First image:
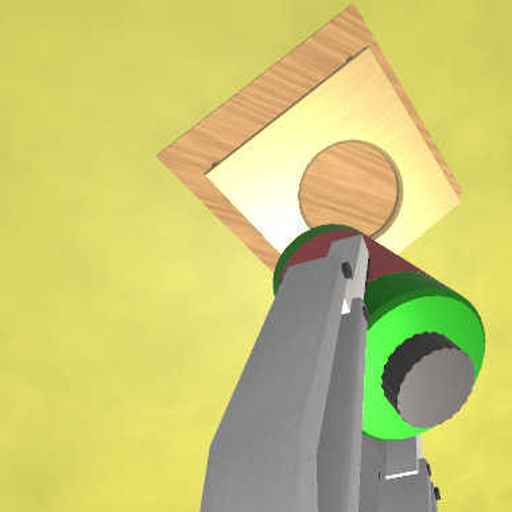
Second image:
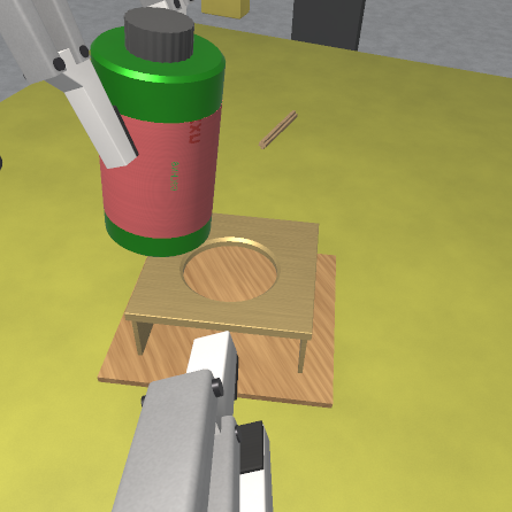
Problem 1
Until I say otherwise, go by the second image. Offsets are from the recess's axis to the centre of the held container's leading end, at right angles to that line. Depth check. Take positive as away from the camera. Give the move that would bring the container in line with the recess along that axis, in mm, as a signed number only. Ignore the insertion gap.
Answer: +3.9
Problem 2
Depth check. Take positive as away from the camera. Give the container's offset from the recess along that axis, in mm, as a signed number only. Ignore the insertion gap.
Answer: -3.9
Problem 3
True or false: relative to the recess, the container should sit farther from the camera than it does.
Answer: True
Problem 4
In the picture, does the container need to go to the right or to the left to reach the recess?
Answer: It needs to go to the right.
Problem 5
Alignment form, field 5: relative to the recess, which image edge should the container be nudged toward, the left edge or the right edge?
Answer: Right edge
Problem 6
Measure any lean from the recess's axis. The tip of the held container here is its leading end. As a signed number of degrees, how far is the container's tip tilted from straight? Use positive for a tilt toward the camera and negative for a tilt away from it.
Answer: -2°
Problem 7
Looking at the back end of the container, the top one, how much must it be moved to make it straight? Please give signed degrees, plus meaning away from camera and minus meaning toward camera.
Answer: +2°
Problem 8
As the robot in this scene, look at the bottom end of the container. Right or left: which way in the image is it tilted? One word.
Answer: left
